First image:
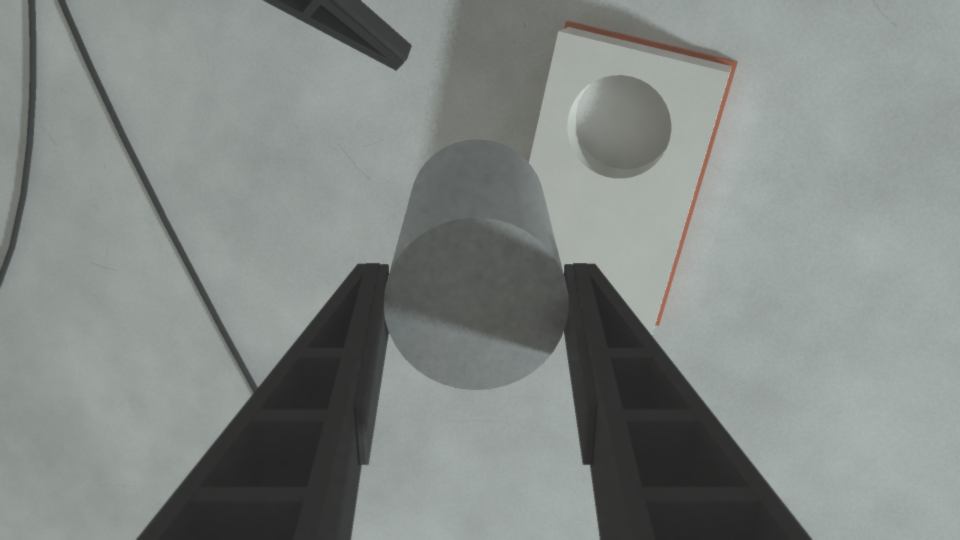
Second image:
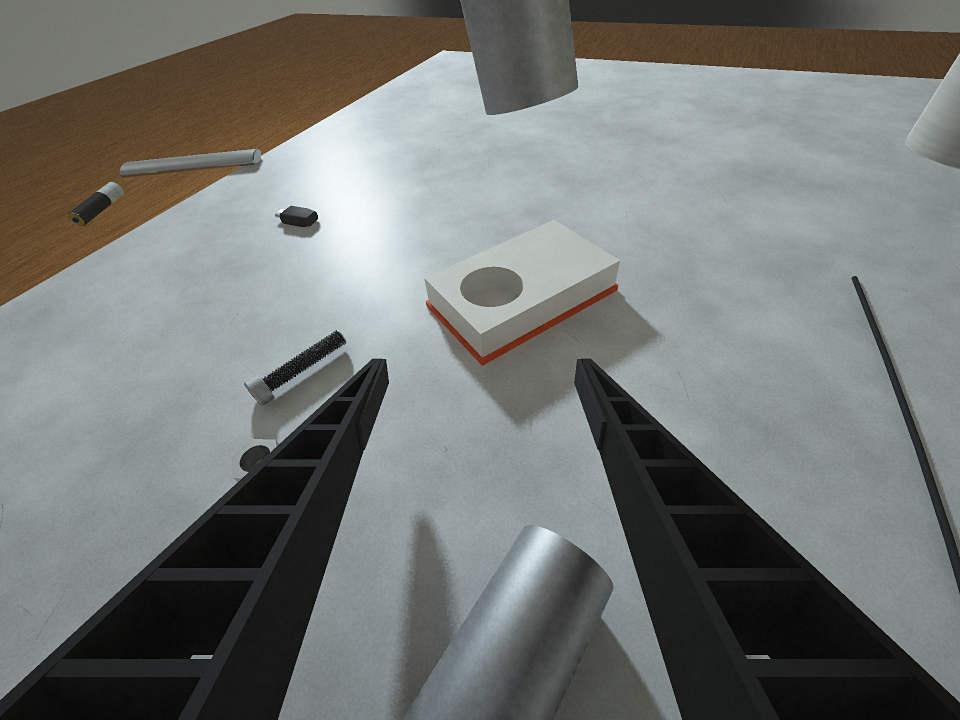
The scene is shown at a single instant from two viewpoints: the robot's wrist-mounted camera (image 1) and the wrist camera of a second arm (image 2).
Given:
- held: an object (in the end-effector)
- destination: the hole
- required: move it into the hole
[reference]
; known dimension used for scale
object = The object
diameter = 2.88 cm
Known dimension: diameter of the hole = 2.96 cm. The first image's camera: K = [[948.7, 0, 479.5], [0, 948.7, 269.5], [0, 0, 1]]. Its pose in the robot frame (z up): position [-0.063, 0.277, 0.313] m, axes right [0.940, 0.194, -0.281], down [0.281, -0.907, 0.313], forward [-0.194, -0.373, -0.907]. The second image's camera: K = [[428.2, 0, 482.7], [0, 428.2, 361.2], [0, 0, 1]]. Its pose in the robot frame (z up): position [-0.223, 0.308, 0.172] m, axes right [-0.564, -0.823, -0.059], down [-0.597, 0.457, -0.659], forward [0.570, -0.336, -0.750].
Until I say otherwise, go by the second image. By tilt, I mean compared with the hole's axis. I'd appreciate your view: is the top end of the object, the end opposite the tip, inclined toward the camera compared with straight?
No
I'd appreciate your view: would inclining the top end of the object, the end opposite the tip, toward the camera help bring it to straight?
Yes
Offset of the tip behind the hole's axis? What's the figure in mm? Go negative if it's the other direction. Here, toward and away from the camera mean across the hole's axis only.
-9.7
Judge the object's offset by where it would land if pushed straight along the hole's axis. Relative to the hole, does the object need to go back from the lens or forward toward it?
Back from the lens, 9.7 mm.
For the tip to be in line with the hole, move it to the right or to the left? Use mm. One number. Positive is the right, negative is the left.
-15.9
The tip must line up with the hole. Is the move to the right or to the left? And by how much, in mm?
left, 15.9 mm
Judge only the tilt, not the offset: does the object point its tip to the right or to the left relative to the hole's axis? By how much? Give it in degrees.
right, 12°
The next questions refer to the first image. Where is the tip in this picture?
(477, 205)
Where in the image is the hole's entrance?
(618, 127)
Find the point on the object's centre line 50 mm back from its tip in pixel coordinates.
(476, 287)
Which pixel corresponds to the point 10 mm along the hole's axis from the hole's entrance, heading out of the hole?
(613, 134)
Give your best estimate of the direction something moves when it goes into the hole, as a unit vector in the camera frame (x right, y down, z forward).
[0.28, -0.31, 0.91]
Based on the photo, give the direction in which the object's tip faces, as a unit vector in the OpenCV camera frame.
[0.00, -0.33, 0.94]
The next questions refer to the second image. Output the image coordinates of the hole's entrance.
(491, 285)
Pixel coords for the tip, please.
(531, 100)
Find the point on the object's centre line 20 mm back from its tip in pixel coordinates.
(517, 20)
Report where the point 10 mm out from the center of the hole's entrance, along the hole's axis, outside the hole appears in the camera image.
(490, 268)
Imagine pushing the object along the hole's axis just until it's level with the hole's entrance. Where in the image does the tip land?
(526, 298)
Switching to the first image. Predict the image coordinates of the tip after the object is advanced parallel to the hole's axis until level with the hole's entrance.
(555, 136)
